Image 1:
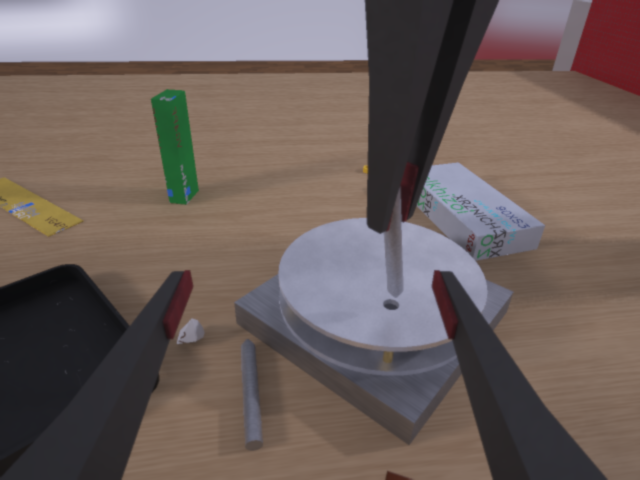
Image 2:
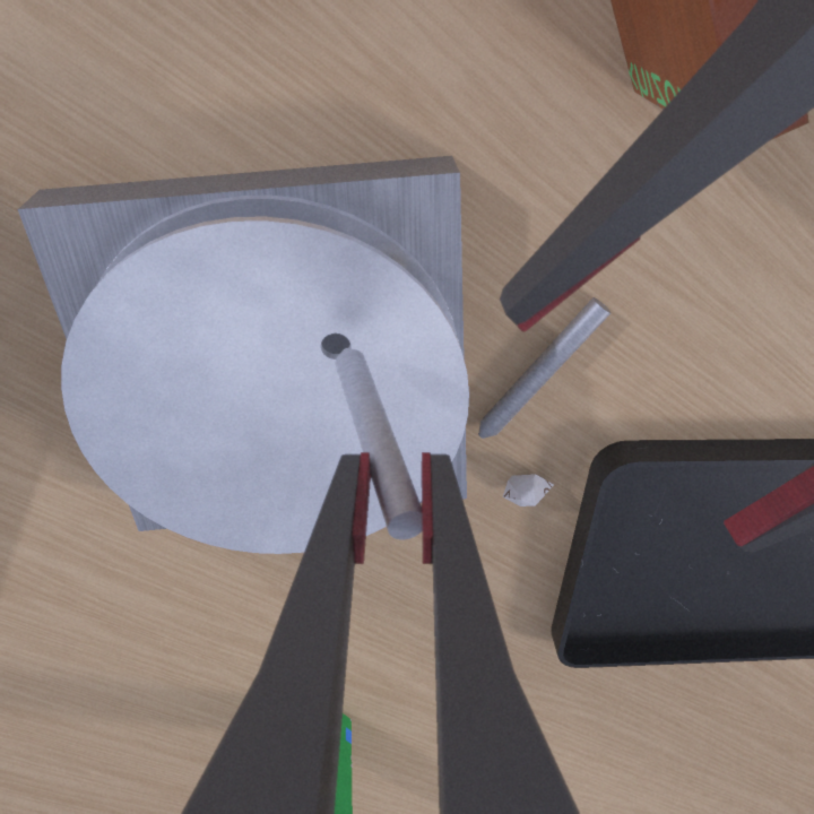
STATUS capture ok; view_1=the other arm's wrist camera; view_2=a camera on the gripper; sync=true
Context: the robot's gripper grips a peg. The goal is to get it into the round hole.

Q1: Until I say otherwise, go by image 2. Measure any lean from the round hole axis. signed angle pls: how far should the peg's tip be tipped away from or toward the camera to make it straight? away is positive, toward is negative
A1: +2.6°
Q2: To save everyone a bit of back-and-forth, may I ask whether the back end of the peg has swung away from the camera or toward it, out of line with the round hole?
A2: Away
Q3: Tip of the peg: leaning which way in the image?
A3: Left
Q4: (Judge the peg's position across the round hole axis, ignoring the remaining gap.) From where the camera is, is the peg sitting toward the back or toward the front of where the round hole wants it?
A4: front
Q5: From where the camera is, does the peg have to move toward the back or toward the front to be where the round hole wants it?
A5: back
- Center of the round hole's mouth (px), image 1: (391, 304)
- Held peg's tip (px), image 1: (395, 295)
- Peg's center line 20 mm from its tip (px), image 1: (394, 266)
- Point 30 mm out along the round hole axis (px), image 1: (397, 258)
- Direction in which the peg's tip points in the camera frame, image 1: [0.13, 0.78, 0.62]
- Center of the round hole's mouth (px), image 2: (335, 346)
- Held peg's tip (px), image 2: (346, 352)
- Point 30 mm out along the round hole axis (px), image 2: (335, 405)
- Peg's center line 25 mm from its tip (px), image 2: (365, 406)
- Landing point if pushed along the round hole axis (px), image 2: (346, 334)
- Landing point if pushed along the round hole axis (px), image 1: (393, 311)
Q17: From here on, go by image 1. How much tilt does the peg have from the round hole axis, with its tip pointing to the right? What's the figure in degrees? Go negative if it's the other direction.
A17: 7.8
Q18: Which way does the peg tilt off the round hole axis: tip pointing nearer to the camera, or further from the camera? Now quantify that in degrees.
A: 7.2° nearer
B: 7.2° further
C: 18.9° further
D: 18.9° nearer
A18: B
